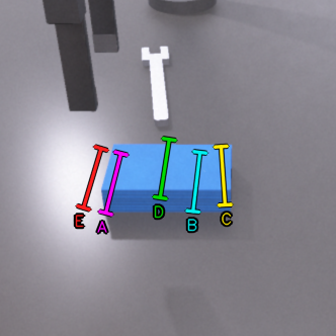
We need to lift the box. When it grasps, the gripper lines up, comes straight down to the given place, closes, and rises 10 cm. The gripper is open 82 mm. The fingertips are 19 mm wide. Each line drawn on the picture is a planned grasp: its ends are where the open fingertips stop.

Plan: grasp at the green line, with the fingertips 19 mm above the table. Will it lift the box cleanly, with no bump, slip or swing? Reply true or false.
true
